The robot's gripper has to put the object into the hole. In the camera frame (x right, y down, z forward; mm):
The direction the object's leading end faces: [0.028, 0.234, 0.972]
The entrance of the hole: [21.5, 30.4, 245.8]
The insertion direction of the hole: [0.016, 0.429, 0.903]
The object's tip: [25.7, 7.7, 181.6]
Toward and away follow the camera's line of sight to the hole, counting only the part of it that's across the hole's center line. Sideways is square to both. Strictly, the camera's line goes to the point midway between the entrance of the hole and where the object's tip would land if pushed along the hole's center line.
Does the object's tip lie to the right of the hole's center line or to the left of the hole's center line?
Right

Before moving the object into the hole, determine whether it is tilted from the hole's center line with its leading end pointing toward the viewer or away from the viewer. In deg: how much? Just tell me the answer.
Away, 12°

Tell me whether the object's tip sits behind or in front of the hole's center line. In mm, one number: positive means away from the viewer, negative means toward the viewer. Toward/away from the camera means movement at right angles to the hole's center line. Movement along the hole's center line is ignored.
-5.3
